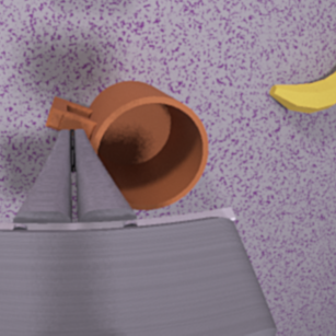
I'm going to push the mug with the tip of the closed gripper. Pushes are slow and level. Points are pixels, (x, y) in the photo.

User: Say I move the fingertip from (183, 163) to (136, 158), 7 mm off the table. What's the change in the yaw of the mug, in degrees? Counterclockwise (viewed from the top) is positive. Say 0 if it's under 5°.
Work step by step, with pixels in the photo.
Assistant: In the photo, it goes mostly left.
The center of mass is at (129, 133). Projected to the push's height, it's at (123, 124).
The push's line passes below the center of mass.
Pushing left, below the center of mass, turns it clockwise.
Answer: -19
